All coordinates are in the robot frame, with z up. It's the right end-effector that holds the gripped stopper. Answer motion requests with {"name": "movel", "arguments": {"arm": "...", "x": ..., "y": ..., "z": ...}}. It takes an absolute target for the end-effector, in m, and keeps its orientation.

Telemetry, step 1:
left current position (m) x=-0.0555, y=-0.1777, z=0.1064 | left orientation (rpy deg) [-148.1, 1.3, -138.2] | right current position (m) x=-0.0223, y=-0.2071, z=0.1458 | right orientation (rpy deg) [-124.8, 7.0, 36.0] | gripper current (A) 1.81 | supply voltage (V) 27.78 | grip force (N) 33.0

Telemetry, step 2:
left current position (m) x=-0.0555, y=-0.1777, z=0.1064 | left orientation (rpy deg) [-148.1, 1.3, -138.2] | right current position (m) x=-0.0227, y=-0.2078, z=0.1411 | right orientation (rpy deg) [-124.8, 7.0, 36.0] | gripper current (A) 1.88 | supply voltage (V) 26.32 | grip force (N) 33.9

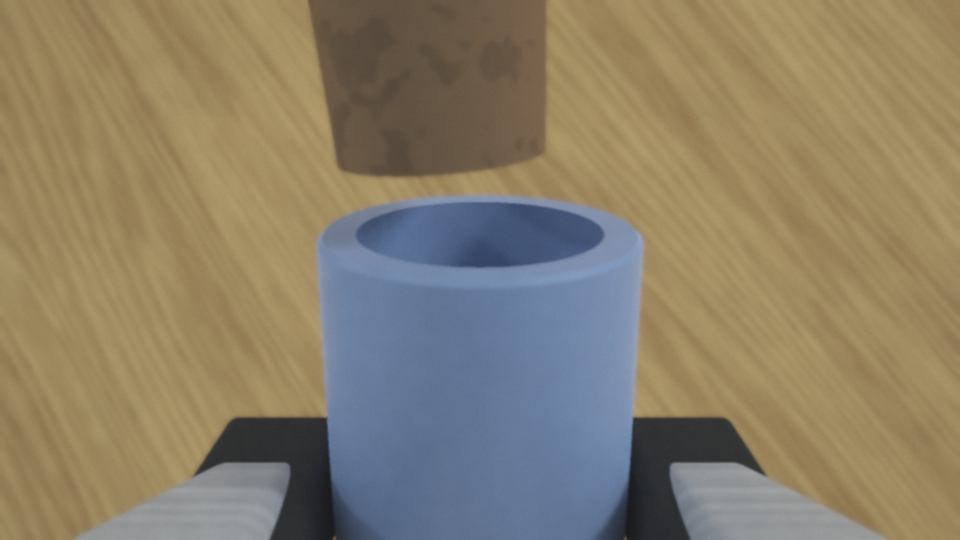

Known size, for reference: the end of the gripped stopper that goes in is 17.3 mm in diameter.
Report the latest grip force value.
33.9 N
